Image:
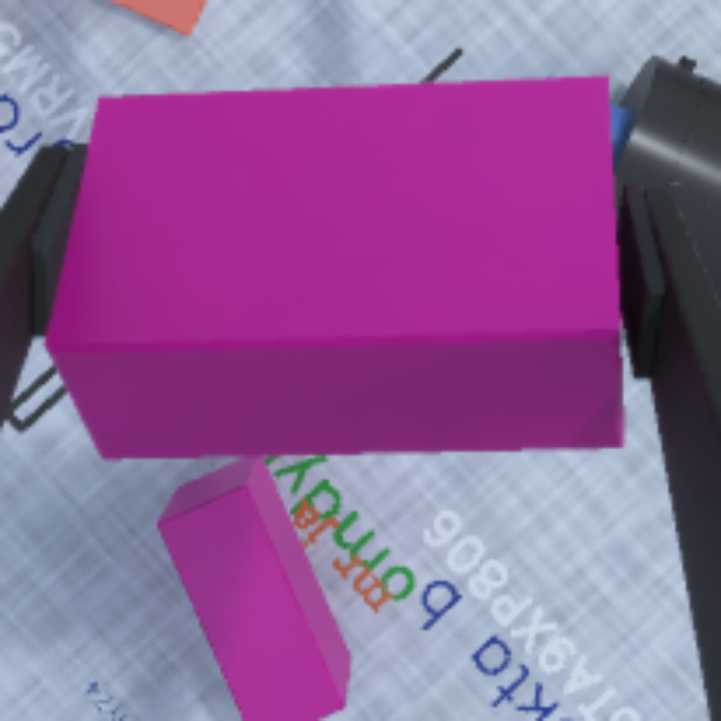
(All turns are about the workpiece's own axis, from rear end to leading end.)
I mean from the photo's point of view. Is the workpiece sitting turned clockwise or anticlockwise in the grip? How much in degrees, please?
anticlockwise, 10°
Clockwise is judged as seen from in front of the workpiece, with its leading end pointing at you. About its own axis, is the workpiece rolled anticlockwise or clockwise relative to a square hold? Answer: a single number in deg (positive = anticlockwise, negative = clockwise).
-10
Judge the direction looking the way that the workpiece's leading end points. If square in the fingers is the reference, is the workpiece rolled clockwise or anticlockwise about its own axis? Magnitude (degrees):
anticlockwise, 10°
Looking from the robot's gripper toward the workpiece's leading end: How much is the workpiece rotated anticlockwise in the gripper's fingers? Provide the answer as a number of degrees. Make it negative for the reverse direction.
+10
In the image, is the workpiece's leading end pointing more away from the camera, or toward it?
away
